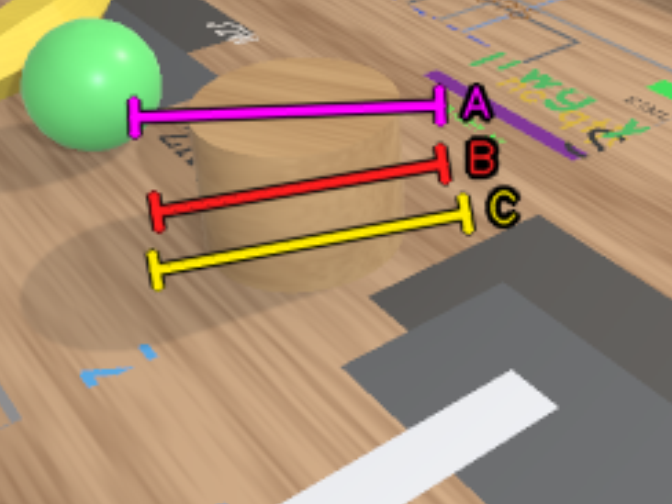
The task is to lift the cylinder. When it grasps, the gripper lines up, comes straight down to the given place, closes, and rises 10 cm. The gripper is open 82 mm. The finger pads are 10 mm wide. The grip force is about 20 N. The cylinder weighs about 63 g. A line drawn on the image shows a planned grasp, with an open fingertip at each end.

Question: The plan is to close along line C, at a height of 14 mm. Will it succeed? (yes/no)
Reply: no
